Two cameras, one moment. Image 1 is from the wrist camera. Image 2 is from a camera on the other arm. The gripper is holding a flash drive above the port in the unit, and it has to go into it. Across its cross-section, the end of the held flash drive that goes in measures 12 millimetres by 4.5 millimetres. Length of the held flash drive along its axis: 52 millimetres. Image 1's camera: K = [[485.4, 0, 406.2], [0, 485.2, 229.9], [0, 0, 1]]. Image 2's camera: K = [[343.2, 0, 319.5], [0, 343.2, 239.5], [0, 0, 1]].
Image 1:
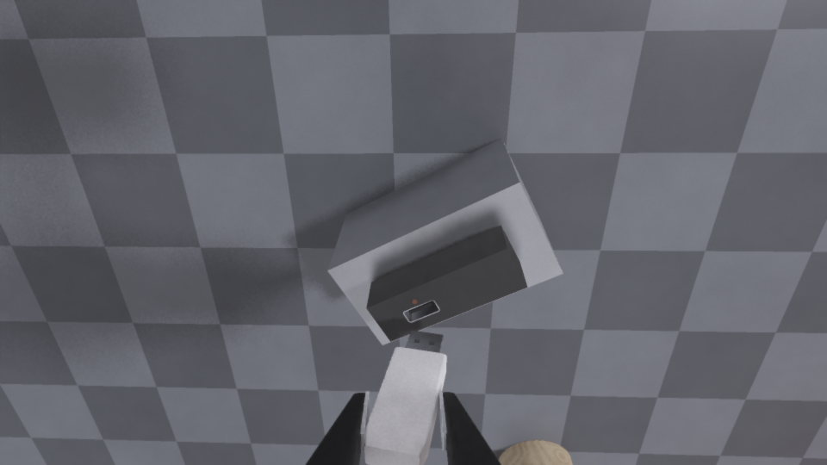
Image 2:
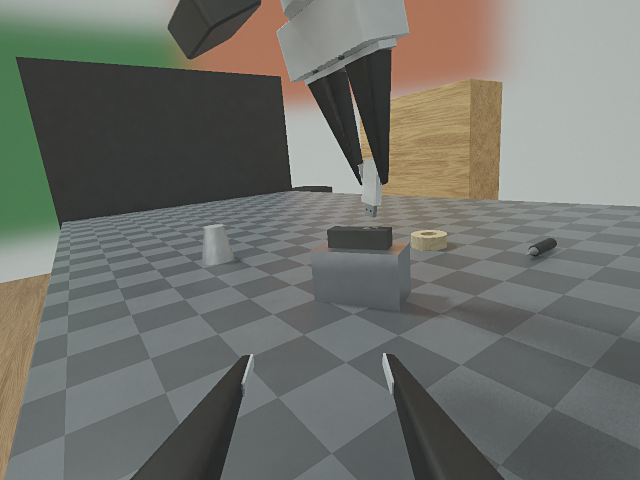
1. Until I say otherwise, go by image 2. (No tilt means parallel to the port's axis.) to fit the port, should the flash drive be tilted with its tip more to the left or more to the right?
right
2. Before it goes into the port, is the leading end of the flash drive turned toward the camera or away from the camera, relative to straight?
away
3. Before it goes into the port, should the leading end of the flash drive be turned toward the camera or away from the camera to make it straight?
toward
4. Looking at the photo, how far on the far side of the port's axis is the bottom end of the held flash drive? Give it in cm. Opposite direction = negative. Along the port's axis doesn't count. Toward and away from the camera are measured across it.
0.35
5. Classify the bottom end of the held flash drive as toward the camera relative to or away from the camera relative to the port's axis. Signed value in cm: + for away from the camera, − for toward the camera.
0.35
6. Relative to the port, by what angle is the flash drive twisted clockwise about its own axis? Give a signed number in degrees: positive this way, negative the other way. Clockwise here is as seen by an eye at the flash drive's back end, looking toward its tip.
28
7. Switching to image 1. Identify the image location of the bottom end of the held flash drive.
(427, 336)
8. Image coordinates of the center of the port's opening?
(421, 311)
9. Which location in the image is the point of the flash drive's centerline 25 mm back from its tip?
(412, 387)
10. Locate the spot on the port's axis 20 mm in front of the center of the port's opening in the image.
(420, 347)
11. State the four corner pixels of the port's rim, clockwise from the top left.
(403, 312), (433, 300), (439, 310), (410, 322)
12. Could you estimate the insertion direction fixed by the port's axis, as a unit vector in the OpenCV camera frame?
[0.04, -0.48, 0.88]
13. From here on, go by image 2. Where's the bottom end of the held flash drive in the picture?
(370, 215)
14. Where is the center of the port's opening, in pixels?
(370, 228)
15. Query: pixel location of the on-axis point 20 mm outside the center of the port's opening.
(369, 207)
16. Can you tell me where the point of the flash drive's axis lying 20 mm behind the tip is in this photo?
(371, 194)
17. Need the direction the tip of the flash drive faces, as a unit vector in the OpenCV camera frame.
[-0.01, 0.93, 0.38]
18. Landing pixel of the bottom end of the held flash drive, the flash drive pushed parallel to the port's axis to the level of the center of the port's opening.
(370, 227)
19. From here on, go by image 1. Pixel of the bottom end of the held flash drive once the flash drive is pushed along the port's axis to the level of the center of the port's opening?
(427, 317)
